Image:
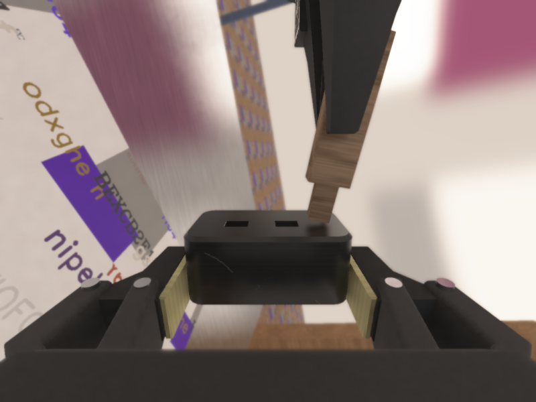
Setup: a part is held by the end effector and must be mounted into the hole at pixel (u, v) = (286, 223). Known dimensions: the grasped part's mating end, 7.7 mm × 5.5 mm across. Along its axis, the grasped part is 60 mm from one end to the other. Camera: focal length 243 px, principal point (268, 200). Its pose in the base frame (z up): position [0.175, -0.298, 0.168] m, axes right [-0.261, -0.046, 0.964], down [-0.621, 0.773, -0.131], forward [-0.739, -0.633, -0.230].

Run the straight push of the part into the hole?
No. Tilt the part's tail end 10 degrees to the left and 3 degrees away from the viewer, pivoting on its tip. Shift the part 11.3 mm to the left and 2.6 mm toward the viewer. Then slide it straight in.
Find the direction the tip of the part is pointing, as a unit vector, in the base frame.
[-0.78, 0.51, -0.36]
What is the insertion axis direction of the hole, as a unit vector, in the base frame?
[-0.79, 0.58, -0.19]
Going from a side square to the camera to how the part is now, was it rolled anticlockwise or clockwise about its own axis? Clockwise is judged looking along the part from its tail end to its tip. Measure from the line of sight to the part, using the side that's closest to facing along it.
anticlockwise
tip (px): (317, 218)
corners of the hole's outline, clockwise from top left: (275, 220), (296, 220), (298, 226), (275, 226)
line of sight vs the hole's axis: 70 degrees
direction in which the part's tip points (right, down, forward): [-0.17, 0.93, 0.34]
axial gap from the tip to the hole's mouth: 1.6 mm
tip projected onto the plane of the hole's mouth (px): (317, 222)
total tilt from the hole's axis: 11 degrees
